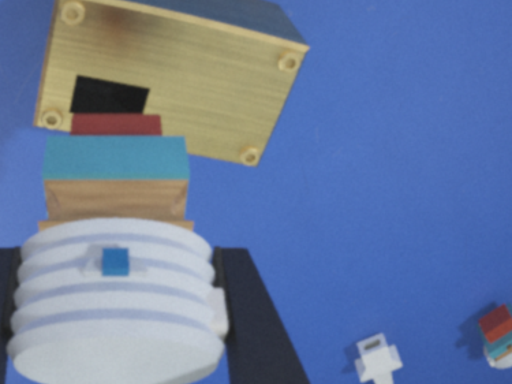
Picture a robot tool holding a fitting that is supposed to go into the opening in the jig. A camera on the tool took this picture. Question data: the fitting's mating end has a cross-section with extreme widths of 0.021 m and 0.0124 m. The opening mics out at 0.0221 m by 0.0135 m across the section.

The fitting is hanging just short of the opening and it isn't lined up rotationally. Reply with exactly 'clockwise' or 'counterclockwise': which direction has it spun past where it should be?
counterclockwise

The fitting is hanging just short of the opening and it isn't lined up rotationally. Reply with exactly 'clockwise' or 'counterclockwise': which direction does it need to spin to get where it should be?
clockwise

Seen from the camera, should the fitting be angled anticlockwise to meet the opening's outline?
No

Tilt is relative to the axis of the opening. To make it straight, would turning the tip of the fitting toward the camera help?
No

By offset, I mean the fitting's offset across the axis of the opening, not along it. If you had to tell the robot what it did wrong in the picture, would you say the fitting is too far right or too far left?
I'd say it's too far right.

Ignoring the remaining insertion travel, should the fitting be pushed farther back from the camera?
Yes.

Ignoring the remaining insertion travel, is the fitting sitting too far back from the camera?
No.
